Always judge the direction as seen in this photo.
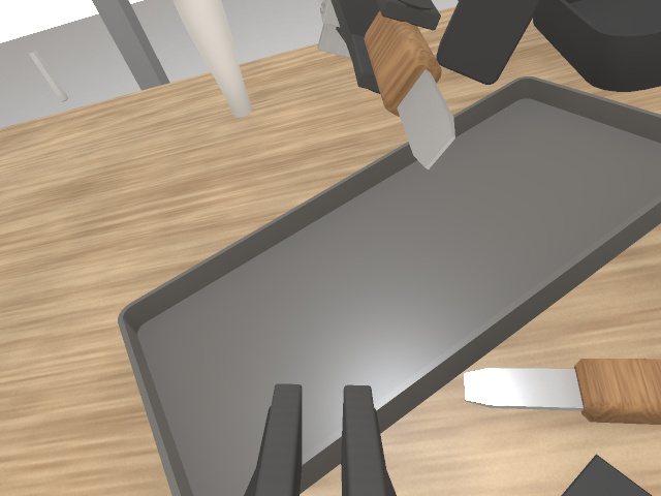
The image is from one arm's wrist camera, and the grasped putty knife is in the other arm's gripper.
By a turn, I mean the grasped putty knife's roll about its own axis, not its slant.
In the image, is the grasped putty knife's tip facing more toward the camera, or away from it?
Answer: toward

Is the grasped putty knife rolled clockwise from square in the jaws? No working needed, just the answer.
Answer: yes
